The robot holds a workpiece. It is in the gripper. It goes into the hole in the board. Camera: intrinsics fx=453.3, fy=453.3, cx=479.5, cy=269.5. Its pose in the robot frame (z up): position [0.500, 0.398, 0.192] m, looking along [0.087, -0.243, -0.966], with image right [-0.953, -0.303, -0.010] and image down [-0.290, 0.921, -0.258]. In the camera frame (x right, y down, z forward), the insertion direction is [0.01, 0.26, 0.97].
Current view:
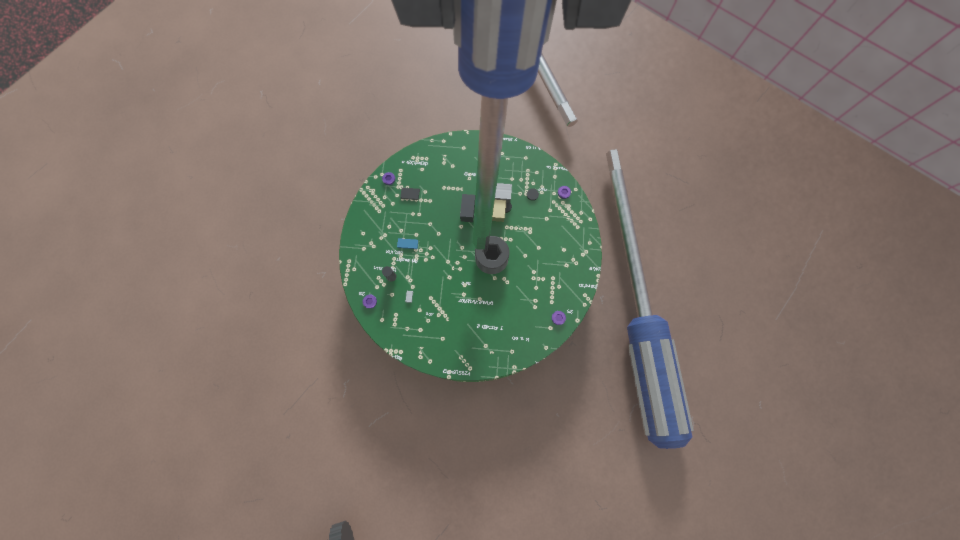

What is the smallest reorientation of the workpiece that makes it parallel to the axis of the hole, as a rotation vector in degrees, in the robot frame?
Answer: [-9, 0, 0]
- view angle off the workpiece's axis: 27°

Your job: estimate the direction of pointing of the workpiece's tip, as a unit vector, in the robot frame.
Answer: [0.01, 0.15, -0.99]
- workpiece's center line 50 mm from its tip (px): (489, 156)
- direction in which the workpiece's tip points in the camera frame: [-0.04, 0.39, 0.92]

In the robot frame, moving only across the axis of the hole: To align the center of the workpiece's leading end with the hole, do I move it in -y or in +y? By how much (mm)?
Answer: -y, 0.6 mm
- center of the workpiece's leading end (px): (480, 243)
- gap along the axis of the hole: 8.1 mm

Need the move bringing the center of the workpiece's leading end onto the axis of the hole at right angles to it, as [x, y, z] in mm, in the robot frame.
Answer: [-4.2, -0.6, 0.0]
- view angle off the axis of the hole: 17°
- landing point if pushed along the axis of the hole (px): (480, 250)

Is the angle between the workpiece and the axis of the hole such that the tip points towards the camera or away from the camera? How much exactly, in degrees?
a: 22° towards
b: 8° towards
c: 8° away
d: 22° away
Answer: b

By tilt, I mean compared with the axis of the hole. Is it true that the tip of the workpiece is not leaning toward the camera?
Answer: No
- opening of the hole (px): (492, 252)
